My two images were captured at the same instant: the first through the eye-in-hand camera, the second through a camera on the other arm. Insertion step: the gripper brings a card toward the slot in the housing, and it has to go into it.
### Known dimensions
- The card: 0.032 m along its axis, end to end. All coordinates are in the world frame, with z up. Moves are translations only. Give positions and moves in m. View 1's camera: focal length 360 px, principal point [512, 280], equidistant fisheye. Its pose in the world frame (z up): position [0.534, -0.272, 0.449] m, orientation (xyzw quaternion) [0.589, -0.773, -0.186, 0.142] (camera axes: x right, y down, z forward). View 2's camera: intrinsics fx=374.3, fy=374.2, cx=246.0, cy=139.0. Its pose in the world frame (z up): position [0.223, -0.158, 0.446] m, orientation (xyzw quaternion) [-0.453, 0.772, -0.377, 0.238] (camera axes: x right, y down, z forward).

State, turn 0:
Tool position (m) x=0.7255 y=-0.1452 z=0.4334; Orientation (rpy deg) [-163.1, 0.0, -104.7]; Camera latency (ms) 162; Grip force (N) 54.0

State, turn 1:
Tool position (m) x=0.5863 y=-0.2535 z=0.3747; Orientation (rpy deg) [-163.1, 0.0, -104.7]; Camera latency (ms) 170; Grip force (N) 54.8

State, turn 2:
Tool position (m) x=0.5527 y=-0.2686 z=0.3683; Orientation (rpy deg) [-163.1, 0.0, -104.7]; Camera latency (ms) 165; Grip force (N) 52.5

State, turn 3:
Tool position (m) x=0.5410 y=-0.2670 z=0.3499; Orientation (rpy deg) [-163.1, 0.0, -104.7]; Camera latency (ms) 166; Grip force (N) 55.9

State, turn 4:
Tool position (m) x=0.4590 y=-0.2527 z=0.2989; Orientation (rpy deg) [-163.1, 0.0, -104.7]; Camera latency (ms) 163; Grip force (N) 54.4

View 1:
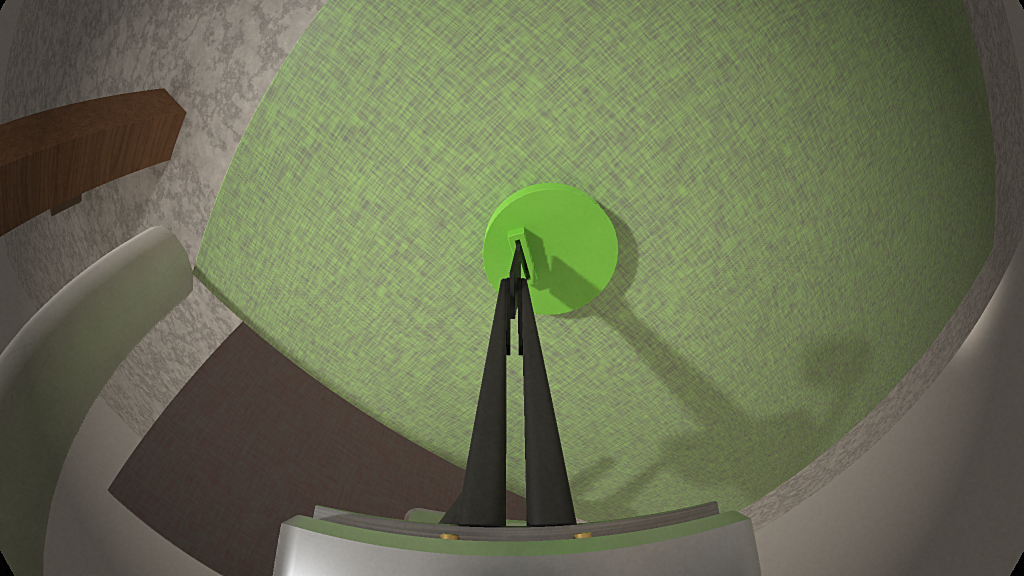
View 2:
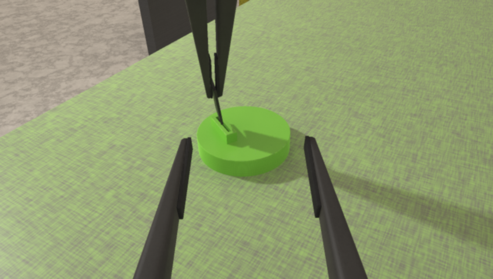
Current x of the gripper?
0.4590
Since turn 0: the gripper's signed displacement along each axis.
x=-0.2665 y=-0.1075 z=-0.1345
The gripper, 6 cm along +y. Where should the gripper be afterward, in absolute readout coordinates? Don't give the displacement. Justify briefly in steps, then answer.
Now at x=0.4590 y=-0.2527 z=0.2989
Move by x=0.0000 y=0.0600 z=0.0000
x: 0.4590 + 0.0000 = 0.4590
y: -0.2527 + 0.0600 = -0.1927
z: 0.2989 + 0.0000 = 0.2989
Answer: x=0.4590 y=-0.1927 z=0.2989
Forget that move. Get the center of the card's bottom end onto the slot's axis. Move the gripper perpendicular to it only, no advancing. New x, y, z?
x=0.4576 y=-0.2548 z=0.2989
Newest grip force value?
54.4 N
